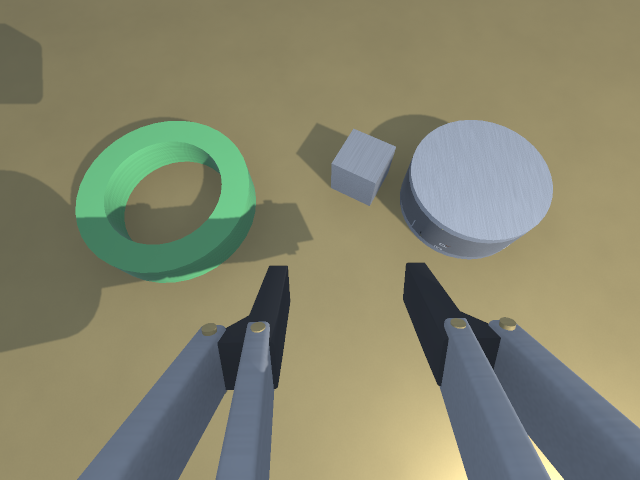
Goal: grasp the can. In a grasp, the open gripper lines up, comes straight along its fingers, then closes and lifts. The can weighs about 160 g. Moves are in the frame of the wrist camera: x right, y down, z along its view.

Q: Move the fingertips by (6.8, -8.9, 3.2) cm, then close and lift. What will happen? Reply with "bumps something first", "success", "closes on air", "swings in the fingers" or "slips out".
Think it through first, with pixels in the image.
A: Open fingertips: (420, 110) and (515, 108)
Their height above the table: 7.1 cm
Way in: clear.
Between the pads: nothing. They close 4.1 cm to the side of it.
Answer: closes on air

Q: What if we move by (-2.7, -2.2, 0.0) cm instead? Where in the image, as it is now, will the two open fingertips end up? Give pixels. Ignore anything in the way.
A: (228, 234) and (343, 232)

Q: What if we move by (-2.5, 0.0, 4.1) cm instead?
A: (251, 274) and (342, 273)

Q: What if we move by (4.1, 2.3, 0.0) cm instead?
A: (382, 335) and (497, 333)
